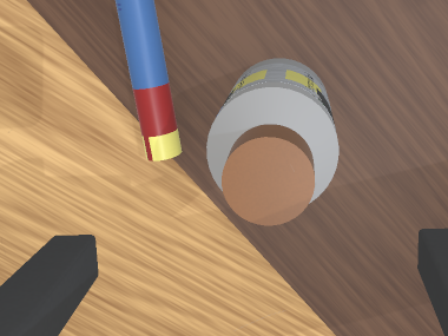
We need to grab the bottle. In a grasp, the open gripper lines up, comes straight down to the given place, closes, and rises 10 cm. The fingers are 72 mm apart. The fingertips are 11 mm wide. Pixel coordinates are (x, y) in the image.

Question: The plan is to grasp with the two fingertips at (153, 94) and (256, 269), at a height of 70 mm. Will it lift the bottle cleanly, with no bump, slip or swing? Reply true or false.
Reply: false
